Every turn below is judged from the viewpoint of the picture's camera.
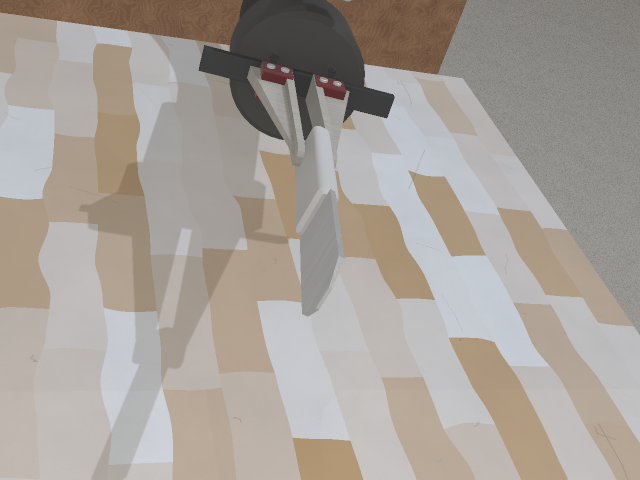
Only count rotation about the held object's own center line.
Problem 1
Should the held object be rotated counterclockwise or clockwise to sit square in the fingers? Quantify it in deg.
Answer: counterclockwise, 13°
